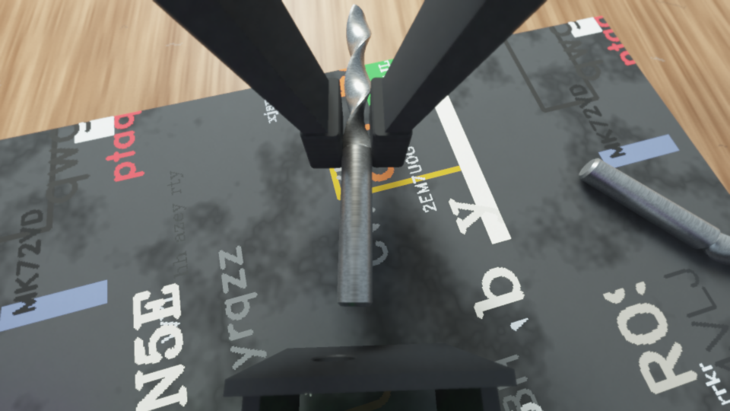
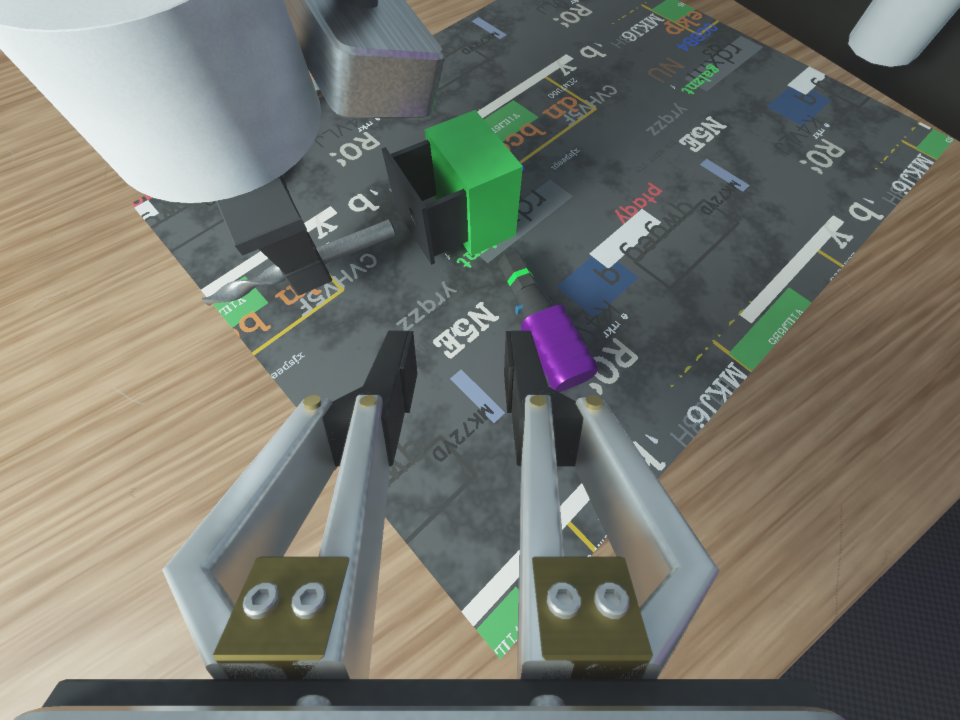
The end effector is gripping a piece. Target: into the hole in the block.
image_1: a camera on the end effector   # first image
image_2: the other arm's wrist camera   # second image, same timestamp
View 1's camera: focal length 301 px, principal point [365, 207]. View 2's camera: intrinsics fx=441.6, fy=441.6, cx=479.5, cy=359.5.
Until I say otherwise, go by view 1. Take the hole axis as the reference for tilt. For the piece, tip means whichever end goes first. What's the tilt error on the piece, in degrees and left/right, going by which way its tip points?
2° left
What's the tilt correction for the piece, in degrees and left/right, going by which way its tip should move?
2° right
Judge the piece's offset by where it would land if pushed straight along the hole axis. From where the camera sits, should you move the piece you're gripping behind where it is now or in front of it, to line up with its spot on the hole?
In front
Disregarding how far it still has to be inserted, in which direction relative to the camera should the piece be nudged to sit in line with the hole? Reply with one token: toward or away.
toward
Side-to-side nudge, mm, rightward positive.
-5.2 mm
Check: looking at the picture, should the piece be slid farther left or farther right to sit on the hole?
Farther left
